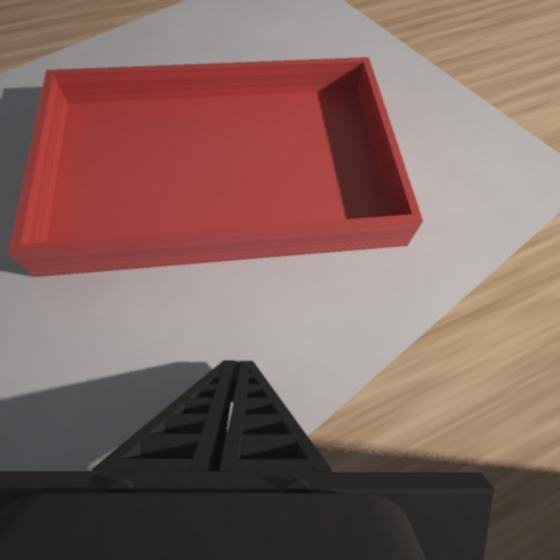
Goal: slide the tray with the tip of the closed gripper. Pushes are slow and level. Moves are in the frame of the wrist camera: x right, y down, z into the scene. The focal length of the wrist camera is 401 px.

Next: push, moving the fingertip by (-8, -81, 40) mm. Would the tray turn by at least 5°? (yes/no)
no
